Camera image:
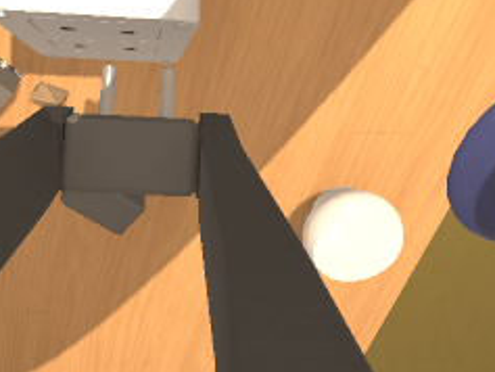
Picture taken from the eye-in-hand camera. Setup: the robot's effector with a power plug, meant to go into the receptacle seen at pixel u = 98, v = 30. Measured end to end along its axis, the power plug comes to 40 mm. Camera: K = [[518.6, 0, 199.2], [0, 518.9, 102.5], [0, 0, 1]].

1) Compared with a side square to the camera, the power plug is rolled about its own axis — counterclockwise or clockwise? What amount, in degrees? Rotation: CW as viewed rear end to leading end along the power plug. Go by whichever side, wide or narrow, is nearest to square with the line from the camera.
Counterclockwise, 7 deg
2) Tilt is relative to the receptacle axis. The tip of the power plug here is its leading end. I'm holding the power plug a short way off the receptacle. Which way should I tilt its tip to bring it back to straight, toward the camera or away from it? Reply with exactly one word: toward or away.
toward
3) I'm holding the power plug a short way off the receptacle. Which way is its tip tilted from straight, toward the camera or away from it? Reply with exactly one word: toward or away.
away
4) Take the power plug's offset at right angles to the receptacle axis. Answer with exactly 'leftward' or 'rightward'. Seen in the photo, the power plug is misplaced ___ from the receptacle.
rightward
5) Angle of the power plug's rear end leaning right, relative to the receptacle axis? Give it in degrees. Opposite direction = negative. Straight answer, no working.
-1
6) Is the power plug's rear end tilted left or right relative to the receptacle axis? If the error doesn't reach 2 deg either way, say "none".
none
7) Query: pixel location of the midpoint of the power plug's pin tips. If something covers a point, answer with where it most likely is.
(138,67)
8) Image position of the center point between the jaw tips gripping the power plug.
(136,143)
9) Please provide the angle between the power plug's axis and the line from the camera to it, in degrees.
79 deg
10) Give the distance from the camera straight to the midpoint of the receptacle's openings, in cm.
17.0 cm
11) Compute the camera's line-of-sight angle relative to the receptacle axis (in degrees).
80 deg
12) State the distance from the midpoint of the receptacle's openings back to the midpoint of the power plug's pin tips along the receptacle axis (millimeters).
11.1 mm
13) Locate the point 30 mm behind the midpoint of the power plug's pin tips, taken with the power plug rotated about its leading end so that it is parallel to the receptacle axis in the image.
(134,161)
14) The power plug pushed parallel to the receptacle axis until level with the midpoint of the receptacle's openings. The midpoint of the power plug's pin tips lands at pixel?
(140,33)
